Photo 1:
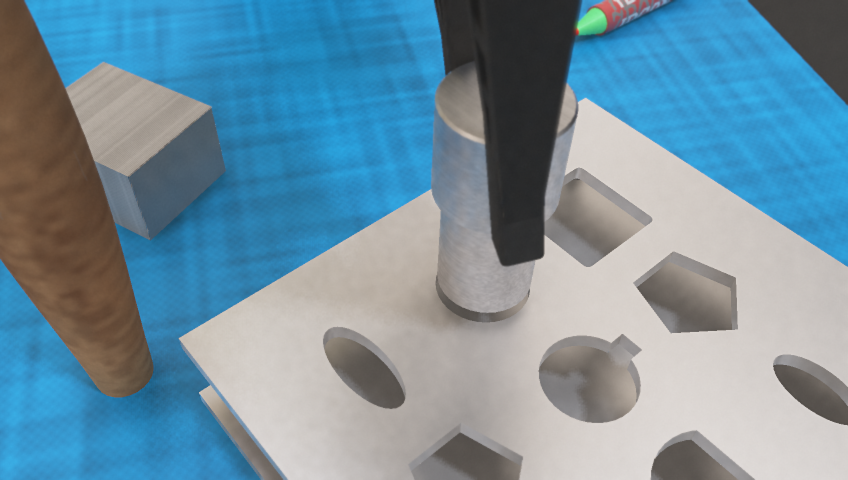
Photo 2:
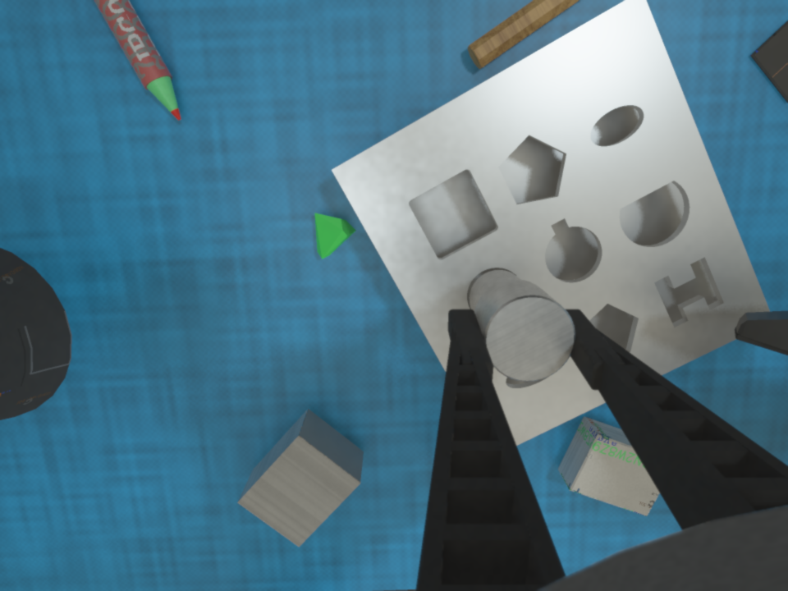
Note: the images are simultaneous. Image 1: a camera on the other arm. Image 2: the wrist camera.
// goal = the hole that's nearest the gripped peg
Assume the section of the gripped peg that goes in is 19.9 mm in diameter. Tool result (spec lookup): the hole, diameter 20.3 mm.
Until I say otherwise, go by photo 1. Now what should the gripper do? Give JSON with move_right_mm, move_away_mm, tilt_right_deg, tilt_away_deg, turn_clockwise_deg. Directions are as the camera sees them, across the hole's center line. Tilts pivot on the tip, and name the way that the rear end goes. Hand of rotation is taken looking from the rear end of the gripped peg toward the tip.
{"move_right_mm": -0.1, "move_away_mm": 0.2, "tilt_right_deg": 0, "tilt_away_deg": 0, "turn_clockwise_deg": 0}

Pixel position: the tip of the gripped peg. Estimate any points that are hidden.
[483, 278]

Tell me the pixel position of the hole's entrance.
[482, 283]

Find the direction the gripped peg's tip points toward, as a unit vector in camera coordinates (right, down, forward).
[-0.02, 0.67, 0.74]

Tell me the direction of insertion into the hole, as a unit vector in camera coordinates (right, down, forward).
[-0.02, 0.67, 0.75]

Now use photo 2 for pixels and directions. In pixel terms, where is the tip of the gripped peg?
[497, 297]

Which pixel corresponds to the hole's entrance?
[495, 295]

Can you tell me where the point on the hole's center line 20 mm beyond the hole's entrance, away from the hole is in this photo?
[507, 310]

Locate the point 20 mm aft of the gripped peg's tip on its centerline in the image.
[508, 312]

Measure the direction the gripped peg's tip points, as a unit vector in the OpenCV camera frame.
[0.01, -0.23, 0.97]

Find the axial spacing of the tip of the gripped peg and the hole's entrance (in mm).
1.9

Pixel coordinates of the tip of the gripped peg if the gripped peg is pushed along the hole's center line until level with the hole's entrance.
[496, 295]

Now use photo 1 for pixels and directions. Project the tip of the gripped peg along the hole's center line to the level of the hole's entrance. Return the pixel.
[483, 284]

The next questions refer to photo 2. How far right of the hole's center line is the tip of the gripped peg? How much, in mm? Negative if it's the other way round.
0.2

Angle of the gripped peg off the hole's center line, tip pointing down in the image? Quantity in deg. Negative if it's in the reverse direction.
0.2
